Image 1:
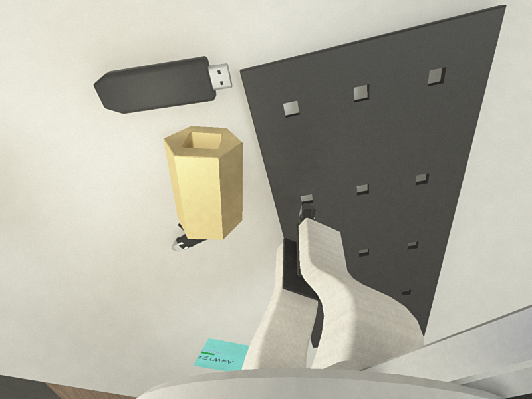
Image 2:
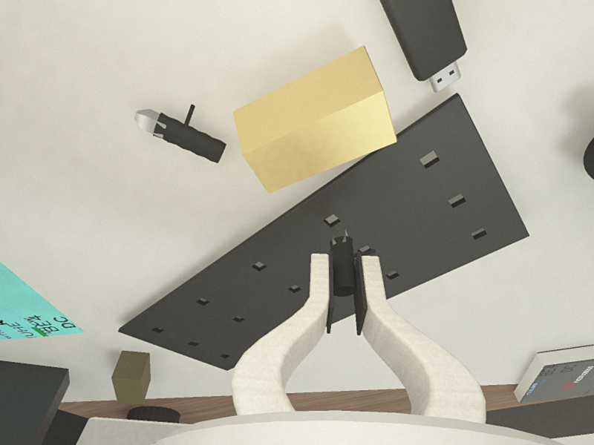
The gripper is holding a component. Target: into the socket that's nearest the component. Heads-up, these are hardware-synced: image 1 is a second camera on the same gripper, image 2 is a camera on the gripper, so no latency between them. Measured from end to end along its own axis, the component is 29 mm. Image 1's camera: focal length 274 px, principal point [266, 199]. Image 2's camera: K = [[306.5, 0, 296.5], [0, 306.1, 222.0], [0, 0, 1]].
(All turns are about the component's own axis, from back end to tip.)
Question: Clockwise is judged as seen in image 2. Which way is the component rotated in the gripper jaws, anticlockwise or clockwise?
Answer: anticlockwise
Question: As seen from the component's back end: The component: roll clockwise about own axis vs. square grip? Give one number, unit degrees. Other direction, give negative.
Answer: -22.2
